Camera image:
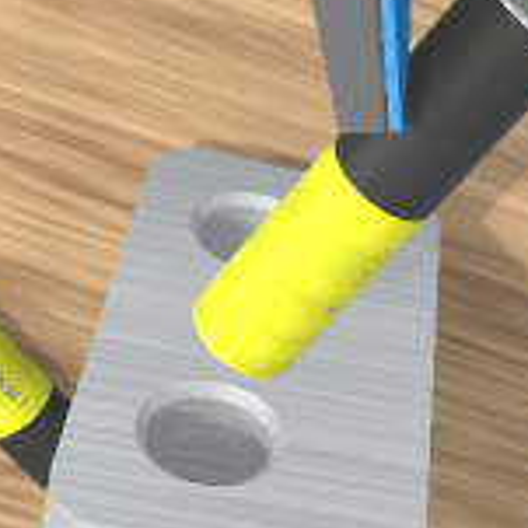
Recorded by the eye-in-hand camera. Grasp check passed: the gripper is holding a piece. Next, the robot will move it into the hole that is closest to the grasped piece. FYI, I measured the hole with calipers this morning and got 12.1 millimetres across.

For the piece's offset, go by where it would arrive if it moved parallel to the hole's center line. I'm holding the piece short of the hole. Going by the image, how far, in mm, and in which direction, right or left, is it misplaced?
0.7 mm, right
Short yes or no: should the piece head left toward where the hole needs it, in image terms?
Yes
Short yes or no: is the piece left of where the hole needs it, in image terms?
No
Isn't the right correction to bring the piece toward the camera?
Yes
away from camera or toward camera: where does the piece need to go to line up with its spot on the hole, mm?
toward camera, 0.8 mm
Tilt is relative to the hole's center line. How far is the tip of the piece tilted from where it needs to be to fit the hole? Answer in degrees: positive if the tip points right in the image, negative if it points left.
-24°
